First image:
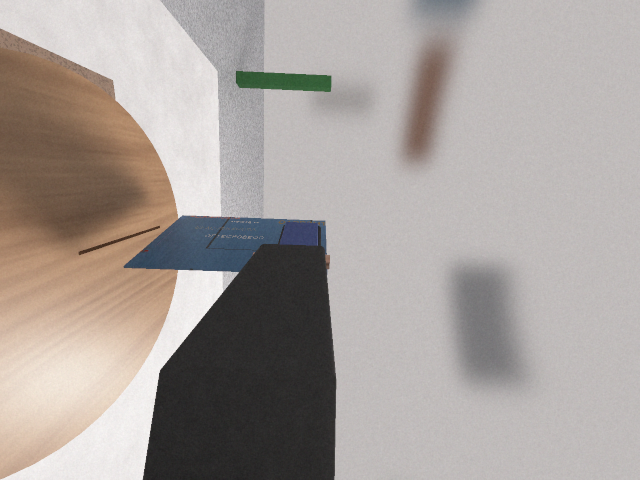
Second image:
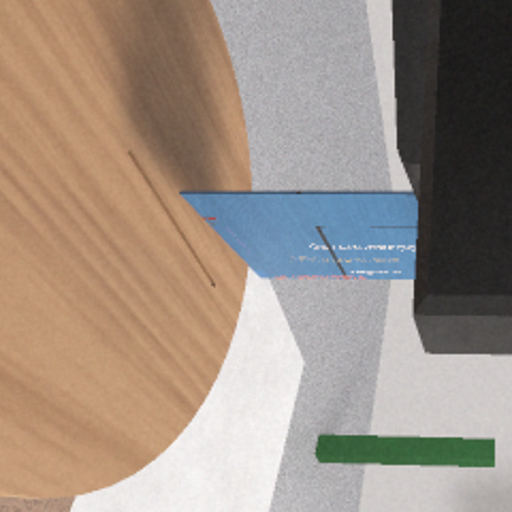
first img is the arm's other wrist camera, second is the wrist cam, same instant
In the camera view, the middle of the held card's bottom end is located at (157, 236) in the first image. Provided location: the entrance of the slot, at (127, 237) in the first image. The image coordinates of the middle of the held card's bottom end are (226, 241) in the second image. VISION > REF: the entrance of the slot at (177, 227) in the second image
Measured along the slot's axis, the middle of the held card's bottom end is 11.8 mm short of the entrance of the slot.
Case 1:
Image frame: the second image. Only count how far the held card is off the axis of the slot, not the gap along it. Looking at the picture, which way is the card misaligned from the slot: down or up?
Down
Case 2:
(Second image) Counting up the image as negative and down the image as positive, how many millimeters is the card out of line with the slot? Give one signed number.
+3.6 mm
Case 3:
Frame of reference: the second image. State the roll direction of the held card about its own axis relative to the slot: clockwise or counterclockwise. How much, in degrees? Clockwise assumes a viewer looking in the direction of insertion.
Counterclockwise, 14.7 degrees
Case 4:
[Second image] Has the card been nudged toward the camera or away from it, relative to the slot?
Away from it
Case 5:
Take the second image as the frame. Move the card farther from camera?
No
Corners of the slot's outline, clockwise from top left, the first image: (80, 251), (158, 225), (159, 228), (80, 254)
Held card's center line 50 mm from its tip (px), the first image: (256, 240)
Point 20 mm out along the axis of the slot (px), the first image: (168, 239)
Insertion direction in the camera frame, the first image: [-1.00, -0.04, -0.02]
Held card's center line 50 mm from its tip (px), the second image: (404, 242)
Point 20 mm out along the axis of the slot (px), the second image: (249, 228)
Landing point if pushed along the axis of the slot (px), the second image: (184, 240)
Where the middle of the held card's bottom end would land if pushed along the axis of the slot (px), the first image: (134, 236)
